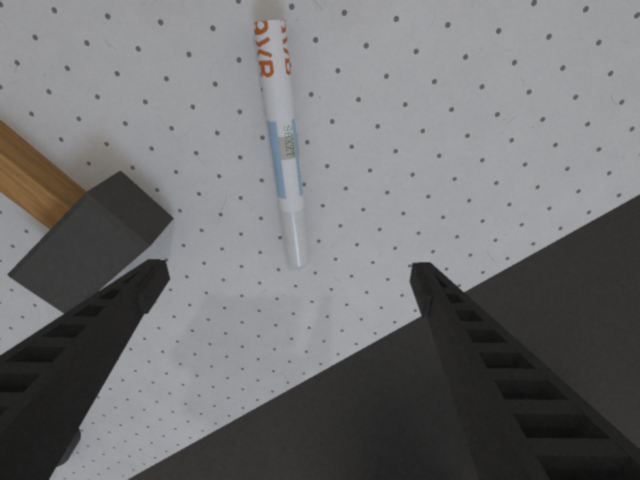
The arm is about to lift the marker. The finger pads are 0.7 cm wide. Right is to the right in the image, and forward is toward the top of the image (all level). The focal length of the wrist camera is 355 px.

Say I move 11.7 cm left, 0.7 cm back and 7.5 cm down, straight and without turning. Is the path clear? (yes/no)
yes

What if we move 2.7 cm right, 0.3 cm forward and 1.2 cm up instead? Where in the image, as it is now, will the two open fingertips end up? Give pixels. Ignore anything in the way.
[248, 287] and [521, 290]

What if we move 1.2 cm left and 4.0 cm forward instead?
[89, 135] and [384, 138]

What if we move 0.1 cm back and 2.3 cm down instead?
[193, 235] and [396, 237]

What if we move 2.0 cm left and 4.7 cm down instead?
[164, 206] and [339, 207]
